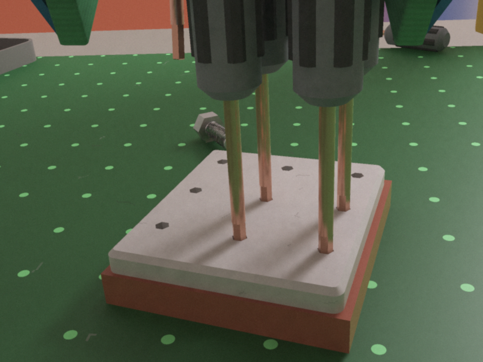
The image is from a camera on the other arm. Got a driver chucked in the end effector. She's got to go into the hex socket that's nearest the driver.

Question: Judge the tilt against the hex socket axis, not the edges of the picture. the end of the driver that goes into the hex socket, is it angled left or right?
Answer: left
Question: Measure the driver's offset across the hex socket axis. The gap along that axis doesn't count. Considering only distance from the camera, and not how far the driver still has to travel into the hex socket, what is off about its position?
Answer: It is too close to the camera
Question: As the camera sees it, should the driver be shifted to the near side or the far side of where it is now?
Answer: the far side
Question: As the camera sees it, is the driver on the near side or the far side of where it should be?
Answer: the near side
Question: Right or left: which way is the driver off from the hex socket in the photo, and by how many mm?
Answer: Left, 1.1 mm
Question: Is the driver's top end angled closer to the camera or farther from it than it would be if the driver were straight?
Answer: It's angled farther from the camera.
